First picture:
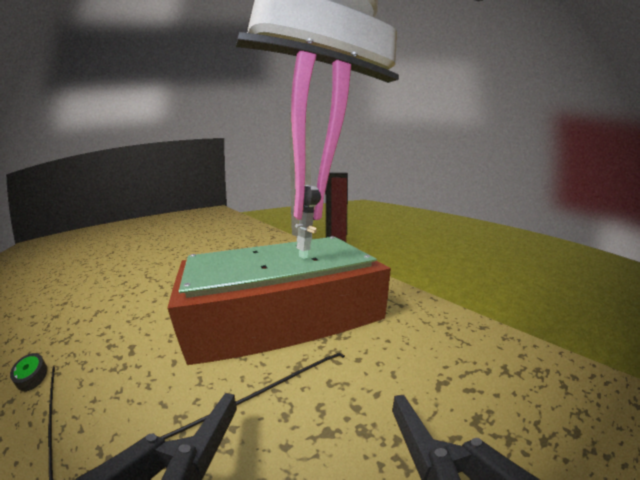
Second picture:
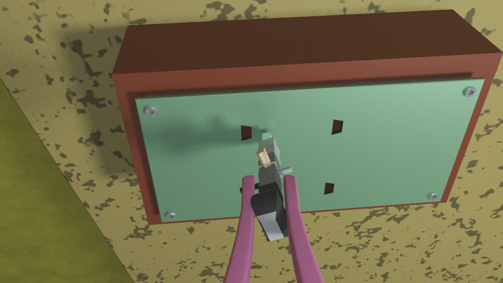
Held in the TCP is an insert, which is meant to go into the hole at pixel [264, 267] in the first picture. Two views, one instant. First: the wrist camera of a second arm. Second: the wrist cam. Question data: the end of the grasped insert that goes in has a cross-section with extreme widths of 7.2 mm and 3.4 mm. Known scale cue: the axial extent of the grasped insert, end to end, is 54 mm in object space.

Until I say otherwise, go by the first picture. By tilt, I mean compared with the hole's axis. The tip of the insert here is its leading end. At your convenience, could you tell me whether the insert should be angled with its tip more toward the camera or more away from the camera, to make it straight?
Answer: Toward

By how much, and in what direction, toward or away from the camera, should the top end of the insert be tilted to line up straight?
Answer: 2° away from the camera

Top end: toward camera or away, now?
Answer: toward

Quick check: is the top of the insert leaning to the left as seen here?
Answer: No.

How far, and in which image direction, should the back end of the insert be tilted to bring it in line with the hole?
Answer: 6° to the left

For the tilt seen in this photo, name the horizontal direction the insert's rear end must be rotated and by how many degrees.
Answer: Left, 6°

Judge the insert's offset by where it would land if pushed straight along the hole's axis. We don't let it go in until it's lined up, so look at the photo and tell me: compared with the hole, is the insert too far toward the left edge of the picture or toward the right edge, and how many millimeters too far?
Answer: Toward the right edge, 29.5 mm

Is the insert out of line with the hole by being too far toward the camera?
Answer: No

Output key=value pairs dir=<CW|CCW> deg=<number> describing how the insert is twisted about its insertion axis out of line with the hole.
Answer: dir=CCW deg=19

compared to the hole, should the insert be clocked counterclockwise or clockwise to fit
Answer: clockwise

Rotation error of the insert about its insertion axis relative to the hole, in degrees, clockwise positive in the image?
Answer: -19
